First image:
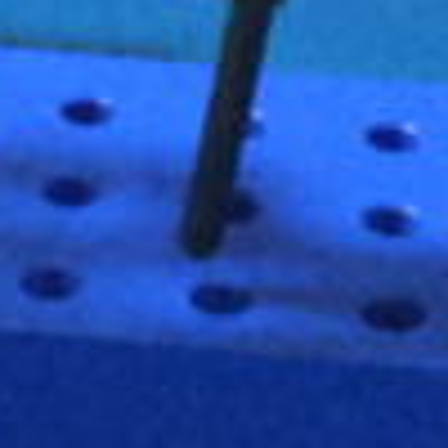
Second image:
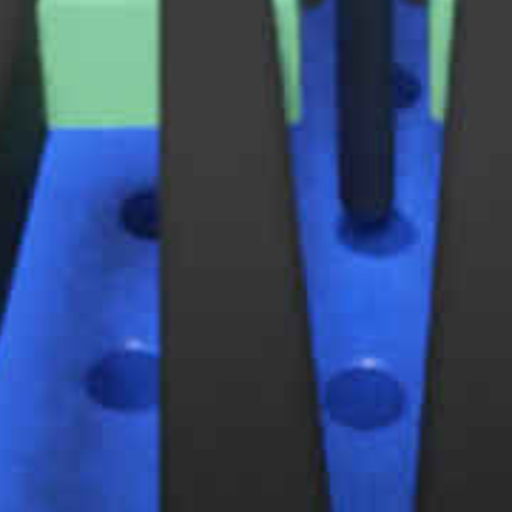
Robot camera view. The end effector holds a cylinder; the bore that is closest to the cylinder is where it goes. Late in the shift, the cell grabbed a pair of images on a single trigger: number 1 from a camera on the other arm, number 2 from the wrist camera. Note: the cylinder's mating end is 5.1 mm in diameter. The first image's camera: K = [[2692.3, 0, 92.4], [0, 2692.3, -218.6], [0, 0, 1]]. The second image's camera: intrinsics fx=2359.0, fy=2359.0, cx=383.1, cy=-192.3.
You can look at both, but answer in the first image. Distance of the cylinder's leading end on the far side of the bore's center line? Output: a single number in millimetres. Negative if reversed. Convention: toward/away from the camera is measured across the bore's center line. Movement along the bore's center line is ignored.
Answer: 1.0
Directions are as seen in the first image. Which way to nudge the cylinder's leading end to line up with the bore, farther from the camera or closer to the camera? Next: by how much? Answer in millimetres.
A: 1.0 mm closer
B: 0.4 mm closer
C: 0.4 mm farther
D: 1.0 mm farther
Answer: A
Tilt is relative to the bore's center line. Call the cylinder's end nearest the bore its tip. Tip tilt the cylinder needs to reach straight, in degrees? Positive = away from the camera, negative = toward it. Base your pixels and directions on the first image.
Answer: +4°
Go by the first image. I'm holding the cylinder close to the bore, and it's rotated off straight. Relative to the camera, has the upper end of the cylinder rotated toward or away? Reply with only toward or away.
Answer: away
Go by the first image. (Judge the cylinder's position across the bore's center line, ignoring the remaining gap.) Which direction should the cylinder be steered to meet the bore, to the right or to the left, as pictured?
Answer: It should be steered to the right.
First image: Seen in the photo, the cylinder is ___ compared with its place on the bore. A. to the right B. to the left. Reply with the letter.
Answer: B
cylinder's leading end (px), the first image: (195, 257)
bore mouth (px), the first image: (220, 296)
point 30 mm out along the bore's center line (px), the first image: (234, 70)
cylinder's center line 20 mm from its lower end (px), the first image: (230, 104)
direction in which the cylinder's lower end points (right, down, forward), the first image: [-0.18, 0.92, 0.33]
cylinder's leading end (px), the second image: (367, 214)
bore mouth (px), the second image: (376, 226)
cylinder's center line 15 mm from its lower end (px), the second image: (365, 70)
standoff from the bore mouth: 4.5 mm
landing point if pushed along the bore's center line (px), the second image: (364, 250)
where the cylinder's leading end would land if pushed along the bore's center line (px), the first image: (193, 290)
